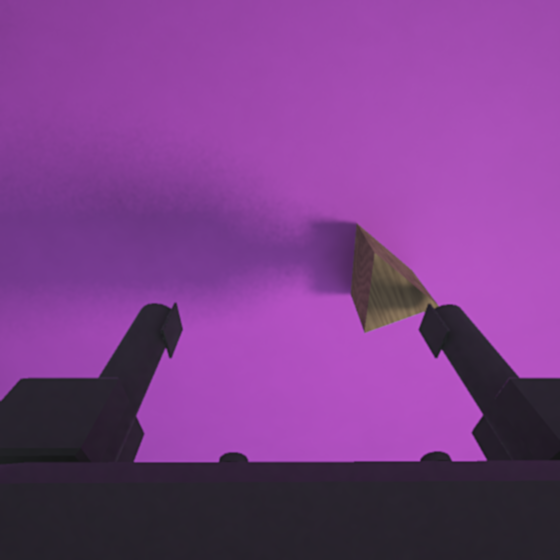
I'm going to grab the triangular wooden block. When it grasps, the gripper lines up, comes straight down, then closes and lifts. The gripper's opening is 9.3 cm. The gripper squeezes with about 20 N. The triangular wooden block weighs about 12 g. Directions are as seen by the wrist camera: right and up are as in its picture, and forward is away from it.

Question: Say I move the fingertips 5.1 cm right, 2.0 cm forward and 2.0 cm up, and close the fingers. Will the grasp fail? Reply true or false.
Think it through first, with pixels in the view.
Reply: Open fingertips: (309, 265) and (513, 266)
Their height above the table: 1.4 cm
Way in: clear.
The fingers overlap it by 1.6 cm from their tips.
Width at the pads: 2.1 cm
Once gripped, the pads press on it about 25° from head-on.
Weight: about 12 g
Center of mass: (382, 280), 0.7 cm horizontally from the middle of where it's gripped
The pads can hold that.
Answer: false

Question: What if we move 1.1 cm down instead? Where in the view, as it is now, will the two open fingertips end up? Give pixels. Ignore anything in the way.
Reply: (180, 345) and (422, 345)
